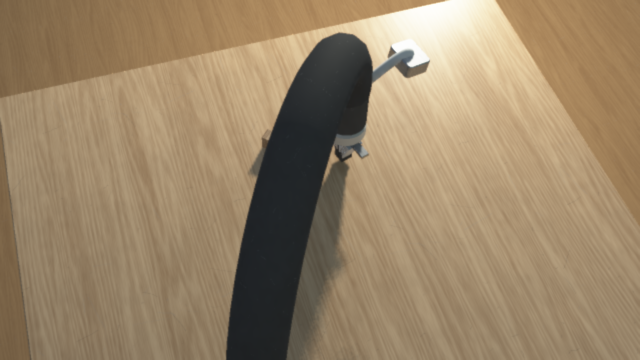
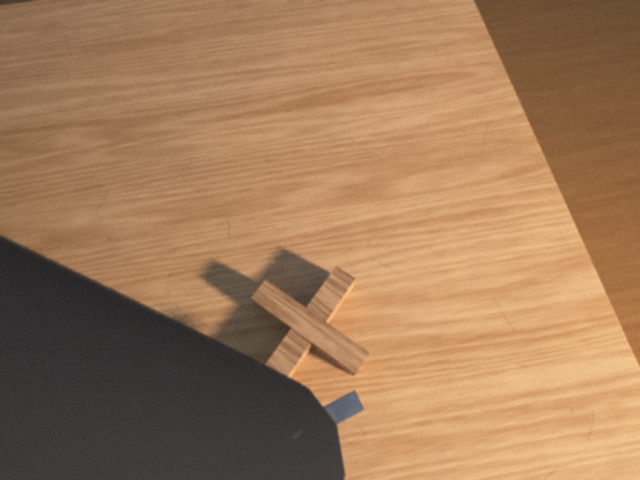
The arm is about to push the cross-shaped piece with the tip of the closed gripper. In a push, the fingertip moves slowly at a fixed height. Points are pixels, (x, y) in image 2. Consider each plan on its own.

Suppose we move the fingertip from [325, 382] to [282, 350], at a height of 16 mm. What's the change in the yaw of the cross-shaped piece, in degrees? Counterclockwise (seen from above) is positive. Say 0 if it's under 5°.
-27

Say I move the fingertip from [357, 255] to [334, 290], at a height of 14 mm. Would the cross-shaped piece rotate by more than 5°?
No

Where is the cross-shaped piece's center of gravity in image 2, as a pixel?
[309, 327]

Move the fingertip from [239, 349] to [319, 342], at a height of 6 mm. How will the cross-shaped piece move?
It slides, and turns counterclockwise by about 25° (seen from above).

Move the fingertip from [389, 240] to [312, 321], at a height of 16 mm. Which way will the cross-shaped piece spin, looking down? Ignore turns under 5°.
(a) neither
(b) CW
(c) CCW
a

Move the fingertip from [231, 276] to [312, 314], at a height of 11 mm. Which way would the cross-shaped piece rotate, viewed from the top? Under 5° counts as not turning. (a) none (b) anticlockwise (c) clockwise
c

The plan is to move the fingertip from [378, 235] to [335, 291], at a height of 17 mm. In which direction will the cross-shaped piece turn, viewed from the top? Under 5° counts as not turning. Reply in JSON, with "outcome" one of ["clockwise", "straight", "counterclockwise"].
{"outcome": "straight"}

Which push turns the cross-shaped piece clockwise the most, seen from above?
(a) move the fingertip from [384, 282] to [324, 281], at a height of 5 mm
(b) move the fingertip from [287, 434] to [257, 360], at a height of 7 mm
(b)
